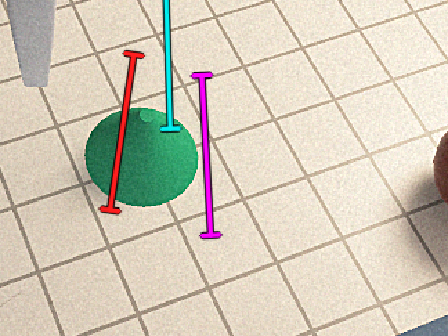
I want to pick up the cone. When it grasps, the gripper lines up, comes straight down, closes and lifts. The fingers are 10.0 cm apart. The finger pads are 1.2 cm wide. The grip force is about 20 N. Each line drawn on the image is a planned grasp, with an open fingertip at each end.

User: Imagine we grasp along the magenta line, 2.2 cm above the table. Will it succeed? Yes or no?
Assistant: No
